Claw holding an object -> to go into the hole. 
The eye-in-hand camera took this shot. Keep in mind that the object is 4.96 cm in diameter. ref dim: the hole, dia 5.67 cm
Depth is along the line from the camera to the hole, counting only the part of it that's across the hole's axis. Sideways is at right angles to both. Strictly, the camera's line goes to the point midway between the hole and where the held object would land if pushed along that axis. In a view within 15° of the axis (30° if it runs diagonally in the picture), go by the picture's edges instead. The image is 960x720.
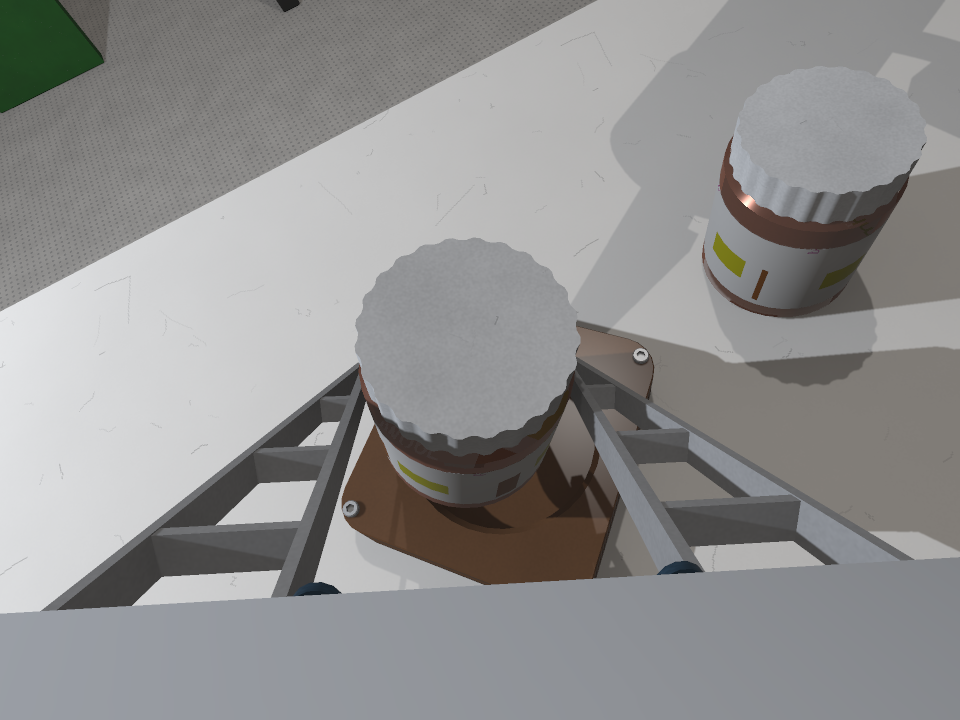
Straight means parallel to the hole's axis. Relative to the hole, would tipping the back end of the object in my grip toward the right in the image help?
No
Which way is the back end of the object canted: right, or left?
It's canted right.
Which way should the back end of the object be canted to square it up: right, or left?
It should be canted left.
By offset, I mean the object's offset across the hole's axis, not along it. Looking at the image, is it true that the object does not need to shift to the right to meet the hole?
No
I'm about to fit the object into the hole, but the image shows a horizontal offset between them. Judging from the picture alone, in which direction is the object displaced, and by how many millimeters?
Left, 8.8 mm.
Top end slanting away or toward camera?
toward
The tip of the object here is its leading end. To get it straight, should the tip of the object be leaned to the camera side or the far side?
Lean it 6.7° to the camera side.
